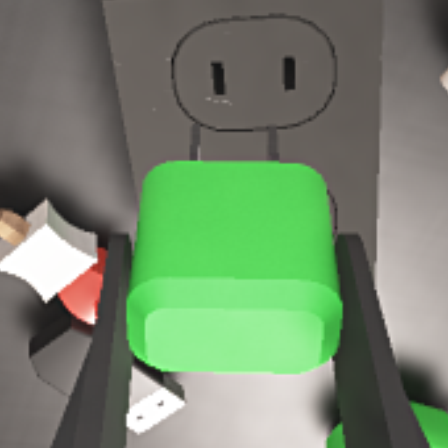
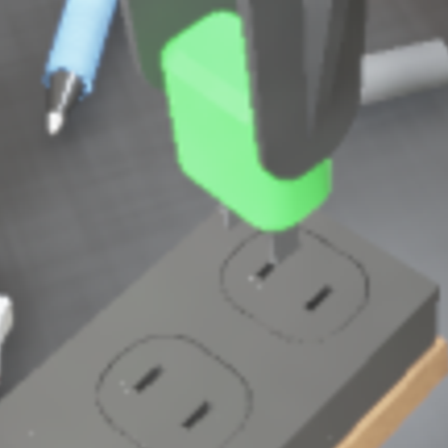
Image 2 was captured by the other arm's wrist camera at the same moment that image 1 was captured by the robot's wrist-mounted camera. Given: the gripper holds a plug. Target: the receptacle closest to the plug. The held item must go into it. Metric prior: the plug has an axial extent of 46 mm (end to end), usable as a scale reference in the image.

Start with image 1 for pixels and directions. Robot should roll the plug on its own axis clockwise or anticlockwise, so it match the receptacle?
anticlockwise
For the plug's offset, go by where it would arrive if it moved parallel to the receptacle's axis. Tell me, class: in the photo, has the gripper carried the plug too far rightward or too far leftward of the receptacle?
It has carried it too far leftward.
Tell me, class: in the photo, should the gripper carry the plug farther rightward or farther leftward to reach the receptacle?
It should carry it farther rightward.
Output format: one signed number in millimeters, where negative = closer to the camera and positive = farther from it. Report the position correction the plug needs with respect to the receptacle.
-4
